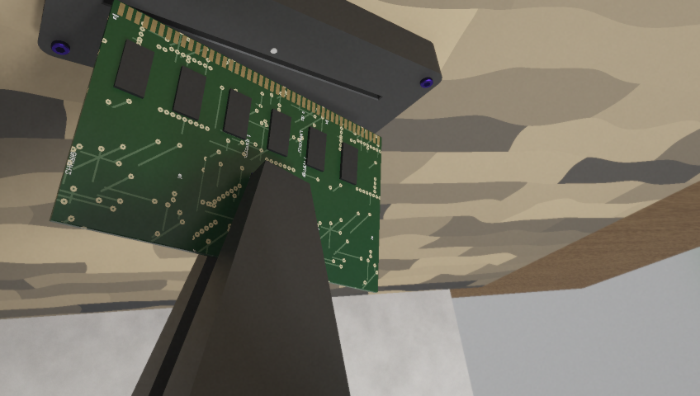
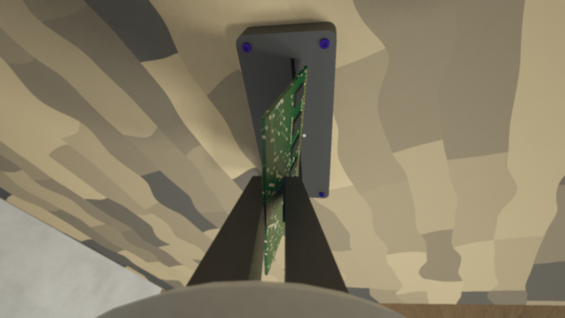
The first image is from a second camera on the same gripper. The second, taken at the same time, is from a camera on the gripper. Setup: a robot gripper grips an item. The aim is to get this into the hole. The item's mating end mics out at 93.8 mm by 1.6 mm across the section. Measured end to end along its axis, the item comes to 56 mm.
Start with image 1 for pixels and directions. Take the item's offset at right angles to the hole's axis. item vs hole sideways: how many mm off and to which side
1 mm, right

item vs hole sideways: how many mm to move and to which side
1 mm, left

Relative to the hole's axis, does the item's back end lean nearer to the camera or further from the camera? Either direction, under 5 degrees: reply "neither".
neither

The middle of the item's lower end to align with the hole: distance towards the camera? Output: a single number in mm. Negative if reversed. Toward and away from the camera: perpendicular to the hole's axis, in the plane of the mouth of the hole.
-2

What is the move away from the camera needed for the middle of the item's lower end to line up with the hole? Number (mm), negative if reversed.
2

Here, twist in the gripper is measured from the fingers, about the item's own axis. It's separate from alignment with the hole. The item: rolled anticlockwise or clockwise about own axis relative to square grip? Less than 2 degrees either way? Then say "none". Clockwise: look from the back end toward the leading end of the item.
none

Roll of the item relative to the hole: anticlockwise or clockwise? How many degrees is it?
clockwise, 6 degrees

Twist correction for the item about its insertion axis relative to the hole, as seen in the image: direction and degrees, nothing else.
counterclockwise 6°

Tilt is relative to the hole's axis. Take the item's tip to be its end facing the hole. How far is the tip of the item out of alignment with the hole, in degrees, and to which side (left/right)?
10 degrees, right

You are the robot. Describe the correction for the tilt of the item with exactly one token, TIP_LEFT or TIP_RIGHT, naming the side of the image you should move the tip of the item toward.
TIP_LEFT
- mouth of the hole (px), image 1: [267, 58]
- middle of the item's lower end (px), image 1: [273, 82]
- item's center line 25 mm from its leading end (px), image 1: [264, 156]
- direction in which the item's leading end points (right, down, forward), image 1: [0.05, -0.93, 0.36]
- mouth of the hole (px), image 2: [297, 135]
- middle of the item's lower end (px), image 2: [299, 146]
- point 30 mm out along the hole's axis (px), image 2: [291, 169]
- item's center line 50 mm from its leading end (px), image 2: [270, 208]
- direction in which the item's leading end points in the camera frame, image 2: [0.31, -0.58, 0.76]
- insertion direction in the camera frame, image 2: [0.15, -0.68, 0.72]
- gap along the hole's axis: 11 mm
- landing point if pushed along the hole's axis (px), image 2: [300, 135]
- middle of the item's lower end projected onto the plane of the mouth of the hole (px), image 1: [271, 54]
